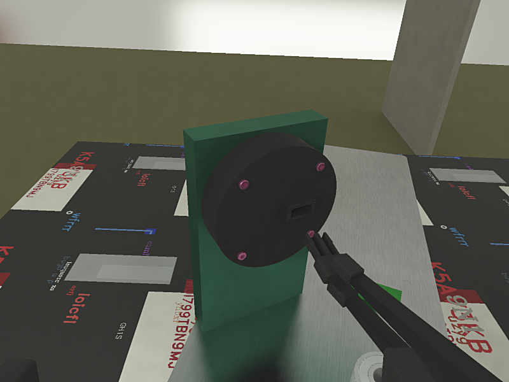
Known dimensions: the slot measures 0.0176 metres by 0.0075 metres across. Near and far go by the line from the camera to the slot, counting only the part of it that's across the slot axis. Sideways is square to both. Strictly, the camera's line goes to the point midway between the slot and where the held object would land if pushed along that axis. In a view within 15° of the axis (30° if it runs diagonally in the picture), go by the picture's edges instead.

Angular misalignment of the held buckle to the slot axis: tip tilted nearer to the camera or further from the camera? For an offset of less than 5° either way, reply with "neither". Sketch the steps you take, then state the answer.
Tip at [314, 236]
30 mm back along its center line: [335, 270]
If it were straight, that would be at [343, 264]
The difference has a component of 0.9 px nearer to the camera
At about 0.88 px/mm, that's 0.9 / 0.88 = 1.0 mm
Its tail end leans asin(1.0 / 30) = 2° that way, so its tip points further from the camera
Answer: neither

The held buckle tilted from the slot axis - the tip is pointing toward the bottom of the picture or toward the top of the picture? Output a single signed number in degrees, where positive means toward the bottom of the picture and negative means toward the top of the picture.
-12

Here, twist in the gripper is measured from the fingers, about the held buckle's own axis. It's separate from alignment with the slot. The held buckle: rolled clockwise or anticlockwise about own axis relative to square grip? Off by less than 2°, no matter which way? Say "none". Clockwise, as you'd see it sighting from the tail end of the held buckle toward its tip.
Clockwise

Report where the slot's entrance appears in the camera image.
[301, 210]

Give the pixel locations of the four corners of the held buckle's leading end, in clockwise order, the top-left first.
[305, 233], [325, 231], [323, 238], [303, 241]

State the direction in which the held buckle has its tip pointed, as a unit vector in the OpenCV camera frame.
[-0.30, -0.60, 0.74]

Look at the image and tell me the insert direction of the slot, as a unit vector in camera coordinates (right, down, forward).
[-0.47, -0.48, 0.74]
